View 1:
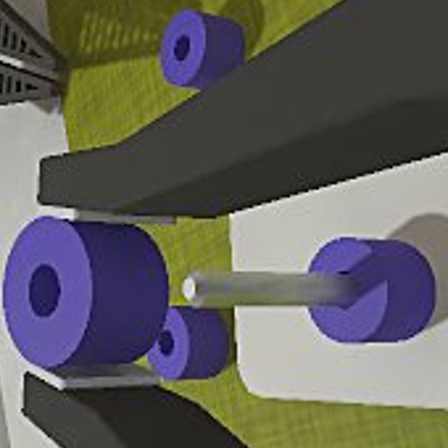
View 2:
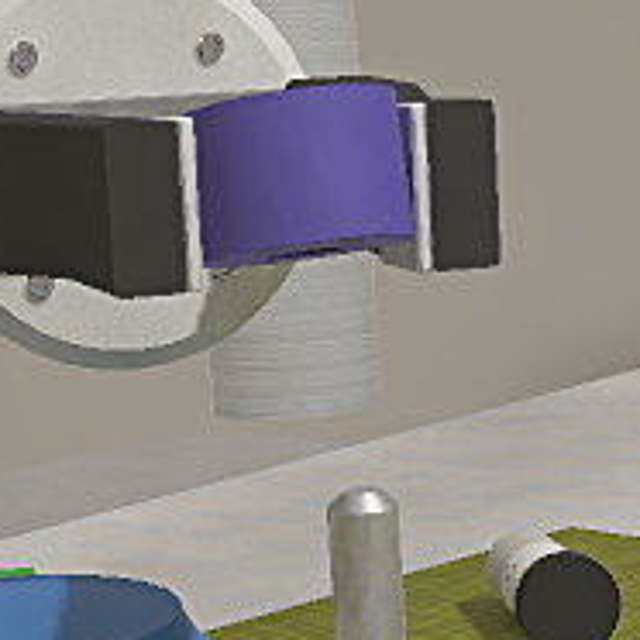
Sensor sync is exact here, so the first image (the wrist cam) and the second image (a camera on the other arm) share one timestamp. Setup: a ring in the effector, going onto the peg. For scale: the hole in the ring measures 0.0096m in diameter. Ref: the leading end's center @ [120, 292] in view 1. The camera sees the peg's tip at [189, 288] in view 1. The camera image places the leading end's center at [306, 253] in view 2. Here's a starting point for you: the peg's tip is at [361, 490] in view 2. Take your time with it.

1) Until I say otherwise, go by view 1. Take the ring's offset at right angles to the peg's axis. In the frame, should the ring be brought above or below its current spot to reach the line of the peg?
Above
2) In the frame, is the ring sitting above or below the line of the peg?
Below
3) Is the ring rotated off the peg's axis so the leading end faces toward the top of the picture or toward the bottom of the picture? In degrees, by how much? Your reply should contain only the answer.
1° down
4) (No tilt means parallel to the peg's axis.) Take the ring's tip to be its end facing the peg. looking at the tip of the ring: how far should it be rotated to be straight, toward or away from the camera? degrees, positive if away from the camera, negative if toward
-9°
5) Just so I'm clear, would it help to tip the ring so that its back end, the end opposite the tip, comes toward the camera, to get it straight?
No
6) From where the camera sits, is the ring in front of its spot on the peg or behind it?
in front
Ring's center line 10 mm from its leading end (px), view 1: [80, 291]
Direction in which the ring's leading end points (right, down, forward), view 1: [0.78, 0.06, 0.62]
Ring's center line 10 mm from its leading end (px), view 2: [294, 172]
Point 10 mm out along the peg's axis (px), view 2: [356, 406]
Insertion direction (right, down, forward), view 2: [0.06, 0.99, 0.10]
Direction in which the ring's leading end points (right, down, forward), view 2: [0.14, 0.99, -0.04]
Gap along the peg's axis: 27.3 mm
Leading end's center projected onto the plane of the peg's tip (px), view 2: [319, 471]
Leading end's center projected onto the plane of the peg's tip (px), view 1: [231, 293]
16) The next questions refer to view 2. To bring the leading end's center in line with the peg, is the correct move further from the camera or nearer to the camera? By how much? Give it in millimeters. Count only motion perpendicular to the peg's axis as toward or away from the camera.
13.6 mm nearer
